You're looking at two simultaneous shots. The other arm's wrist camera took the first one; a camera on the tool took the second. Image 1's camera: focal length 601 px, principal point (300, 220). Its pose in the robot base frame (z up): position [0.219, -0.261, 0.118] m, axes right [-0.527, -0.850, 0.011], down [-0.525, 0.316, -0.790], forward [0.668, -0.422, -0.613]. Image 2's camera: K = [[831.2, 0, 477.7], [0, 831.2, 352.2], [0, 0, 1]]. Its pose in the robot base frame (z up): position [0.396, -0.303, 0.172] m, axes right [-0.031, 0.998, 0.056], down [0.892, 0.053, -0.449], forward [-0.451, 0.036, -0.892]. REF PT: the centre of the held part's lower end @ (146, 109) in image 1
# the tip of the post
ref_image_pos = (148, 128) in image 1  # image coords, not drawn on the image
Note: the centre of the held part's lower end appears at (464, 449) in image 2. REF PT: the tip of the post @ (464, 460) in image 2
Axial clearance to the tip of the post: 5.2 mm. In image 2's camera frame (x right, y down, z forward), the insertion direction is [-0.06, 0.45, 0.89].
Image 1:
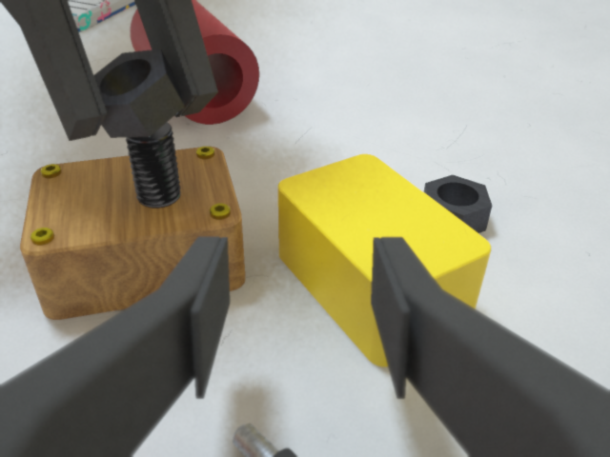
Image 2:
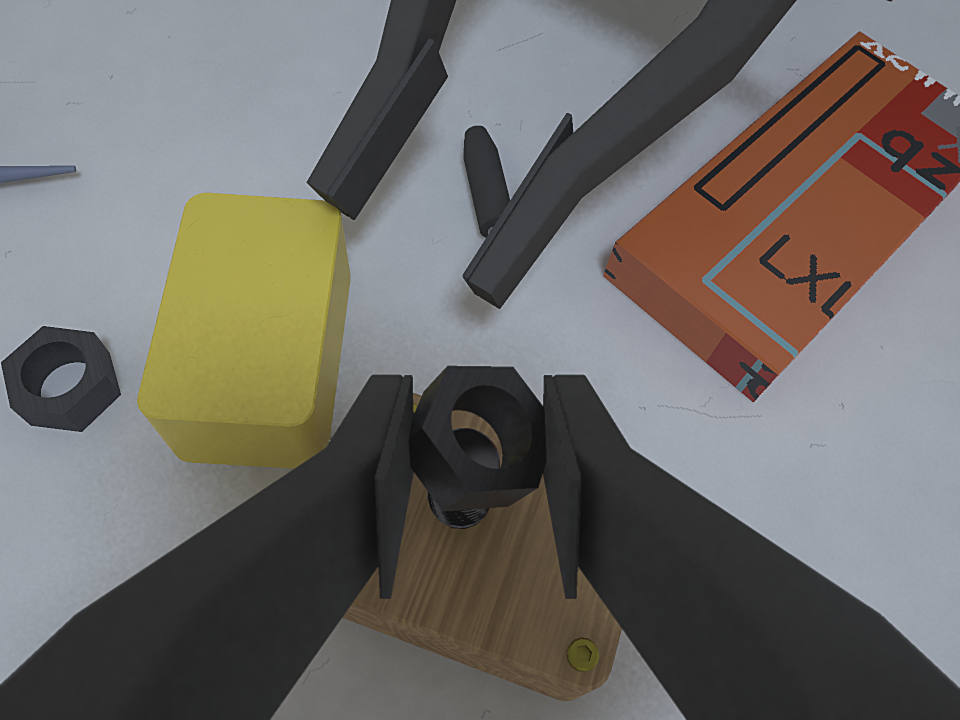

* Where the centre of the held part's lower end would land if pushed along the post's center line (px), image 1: (149, 128)
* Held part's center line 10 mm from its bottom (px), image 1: (125, 77)
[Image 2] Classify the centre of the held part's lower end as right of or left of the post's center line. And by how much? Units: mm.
0 mm
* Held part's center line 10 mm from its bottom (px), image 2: (491, 426)
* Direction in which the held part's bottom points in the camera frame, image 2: [-0.41, 0.42, 0.81]
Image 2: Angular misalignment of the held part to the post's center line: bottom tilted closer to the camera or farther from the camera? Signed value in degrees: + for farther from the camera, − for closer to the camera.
-3
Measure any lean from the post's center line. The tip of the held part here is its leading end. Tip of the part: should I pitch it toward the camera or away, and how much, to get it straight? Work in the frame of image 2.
Away, 3°
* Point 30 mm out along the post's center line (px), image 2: (474, 382)
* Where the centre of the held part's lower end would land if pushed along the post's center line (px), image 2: (463, 460)
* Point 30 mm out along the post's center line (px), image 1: (128, 7)
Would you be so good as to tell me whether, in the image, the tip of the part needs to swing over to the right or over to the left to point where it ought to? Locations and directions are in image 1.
It needs to swing 20° over to the left.
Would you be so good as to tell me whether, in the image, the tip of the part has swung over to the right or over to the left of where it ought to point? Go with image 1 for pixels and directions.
It has swung 20° over to the right.
